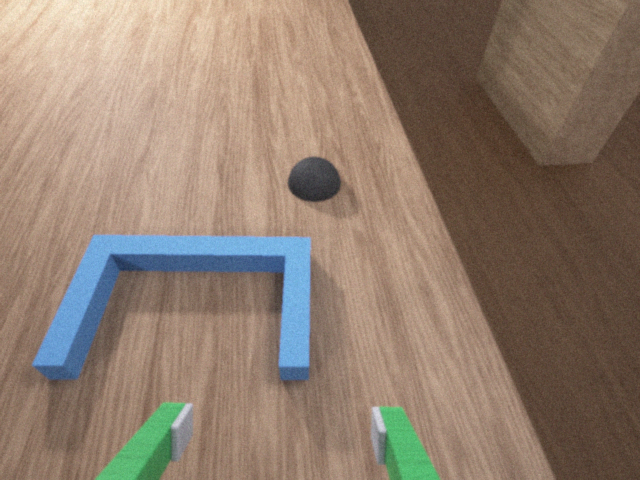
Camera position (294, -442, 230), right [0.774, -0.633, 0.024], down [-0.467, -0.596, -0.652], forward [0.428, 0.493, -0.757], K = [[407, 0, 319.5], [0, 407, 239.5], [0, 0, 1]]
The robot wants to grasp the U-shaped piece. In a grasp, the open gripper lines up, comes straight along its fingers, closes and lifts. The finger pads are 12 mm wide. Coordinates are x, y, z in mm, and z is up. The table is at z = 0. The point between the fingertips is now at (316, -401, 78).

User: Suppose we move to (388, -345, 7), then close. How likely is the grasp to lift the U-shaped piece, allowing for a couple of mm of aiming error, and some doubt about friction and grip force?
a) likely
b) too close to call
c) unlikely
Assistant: a

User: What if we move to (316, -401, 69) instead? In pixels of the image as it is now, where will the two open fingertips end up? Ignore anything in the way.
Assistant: (198, 427) and (367, 430)

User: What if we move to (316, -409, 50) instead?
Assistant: (218, 459) and (377, 461)
